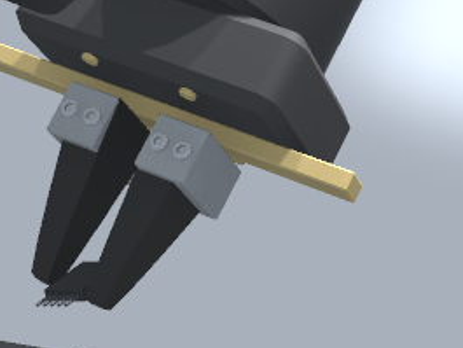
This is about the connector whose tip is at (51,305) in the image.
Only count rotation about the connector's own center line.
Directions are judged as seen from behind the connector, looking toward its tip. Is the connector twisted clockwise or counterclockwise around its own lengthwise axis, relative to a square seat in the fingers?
clockwise

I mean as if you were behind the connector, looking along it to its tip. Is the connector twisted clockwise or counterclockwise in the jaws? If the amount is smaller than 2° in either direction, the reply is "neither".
clockwise
